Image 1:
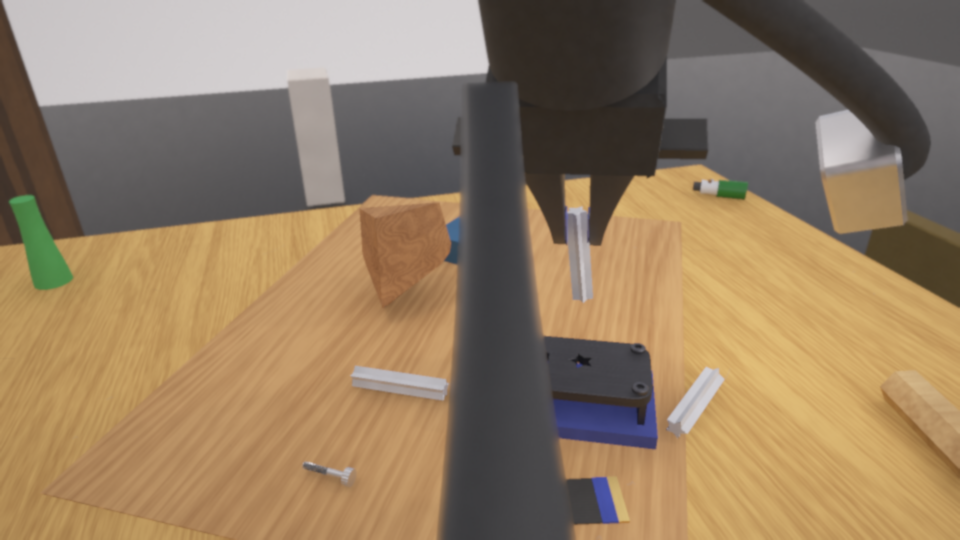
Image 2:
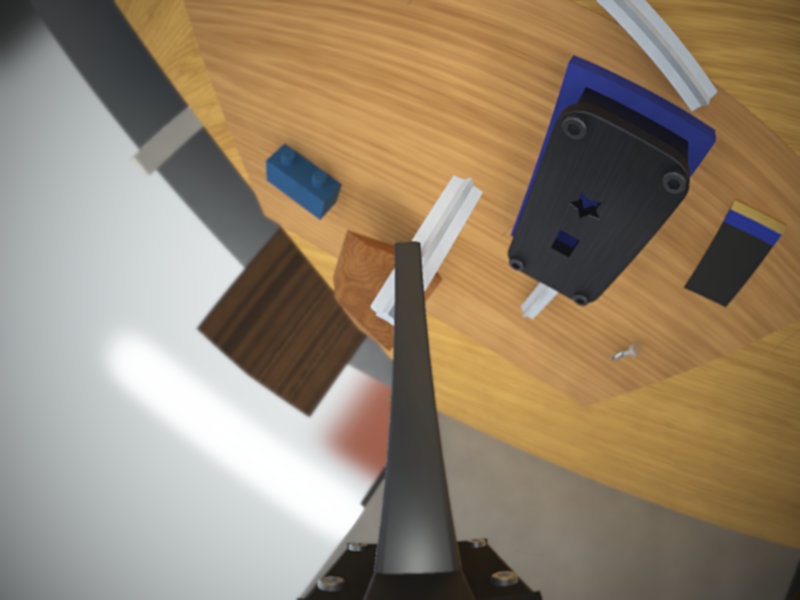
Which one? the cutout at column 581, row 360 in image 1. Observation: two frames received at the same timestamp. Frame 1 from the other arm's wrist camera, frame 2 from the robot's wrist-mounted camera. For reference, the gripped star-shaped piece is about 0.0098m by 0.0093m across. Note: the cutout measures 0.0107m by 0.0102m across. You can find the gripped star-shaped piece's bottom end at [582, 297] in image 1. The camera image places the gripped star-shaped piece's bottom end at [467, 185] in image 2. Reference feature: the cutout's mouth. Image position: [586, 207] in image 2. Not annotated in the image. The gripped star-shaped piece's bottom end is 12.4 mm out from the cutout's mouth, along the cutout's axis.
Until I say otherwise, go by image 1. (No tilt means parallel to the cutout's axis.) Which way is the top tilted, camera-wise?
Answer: Toward the camera.

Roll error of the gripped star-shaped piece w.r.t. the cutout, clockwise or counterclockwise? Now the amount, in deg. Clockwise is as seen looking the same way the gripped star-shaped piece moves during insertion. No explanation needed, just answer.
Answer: counterclockwise, 23.6°

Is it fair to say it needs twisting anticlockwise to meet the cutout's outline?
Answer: No

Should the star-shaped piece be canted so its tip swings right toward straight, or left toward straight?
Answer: Left

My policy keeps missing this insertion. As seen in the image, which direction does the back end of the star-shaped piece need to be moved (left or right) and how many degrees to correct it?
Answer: Right, 7.0 degrees

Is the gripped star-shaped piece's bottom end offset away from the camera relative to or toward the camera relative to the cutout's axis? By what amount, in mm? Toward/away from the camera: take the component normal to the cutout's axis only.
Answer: away, 34.4 mm
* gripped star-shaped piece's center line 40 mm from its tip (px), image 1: [576, 223]
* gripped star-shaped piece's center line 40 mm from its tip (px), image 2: [398, 298]
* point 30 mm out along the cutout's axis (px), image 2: [554, 282]
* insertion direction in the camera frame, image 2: [0.54, -0.77, 0.35]
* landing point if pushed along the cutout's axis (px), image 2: [484, 162]
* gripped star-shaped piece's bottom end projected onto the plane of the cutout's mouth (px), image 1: [581, 319]

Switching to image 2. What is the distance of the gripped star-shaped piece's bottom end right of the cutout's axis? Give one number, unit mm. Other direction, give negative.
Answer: -34.0

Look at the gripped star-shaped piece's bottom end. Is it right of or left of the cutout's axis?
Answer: left

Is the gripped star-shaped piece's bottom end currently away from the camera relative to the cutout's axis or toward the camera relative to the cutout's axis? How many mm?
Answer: away, 5.5 mm

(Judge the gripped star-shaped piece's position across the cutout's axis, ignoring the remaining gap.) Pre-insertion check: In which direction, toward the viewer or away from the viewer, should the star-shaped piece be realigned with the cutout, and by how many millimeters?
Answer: Toward the viewer, 5.5 mm
